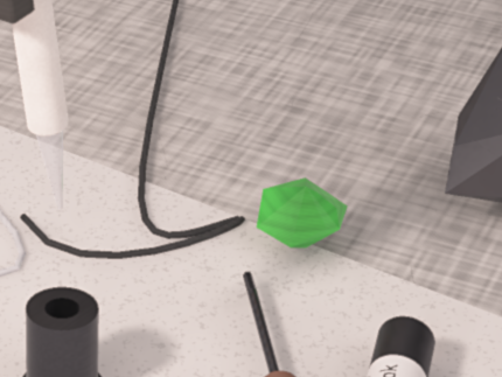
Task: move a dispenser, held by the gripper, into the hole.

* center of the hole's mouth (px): (62, 308)
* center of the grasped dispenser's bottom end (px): (60, 207)
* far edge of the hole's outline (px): (62, 297)
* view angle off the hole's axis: 54°
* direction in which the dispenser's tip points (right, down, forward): [0.12, 0.85, 0.51]
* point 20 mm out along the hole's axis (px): (62, 254)
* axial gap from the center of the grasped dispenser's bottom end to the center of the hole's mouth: 36.6 mm
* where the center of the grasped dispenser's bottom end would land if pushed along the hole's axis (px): (60, 307)
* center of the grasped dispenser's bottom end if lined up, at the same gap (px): (62, 208)
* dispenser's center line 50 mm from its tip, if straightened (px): (60, 61)
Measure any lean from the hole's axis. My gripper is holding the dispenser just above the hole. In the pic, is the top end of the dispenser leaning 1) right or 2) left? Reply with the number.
2
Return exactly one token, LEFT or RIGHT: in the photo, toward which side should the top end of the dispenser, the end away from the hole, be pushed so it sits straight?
RIGHT
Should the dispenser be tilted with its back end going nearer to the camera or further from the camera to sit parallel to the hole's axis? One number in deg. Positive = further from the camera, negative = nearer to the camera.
1
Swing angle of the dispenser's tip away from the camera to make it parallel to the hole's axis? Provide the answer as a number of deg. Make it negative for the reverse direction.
-1
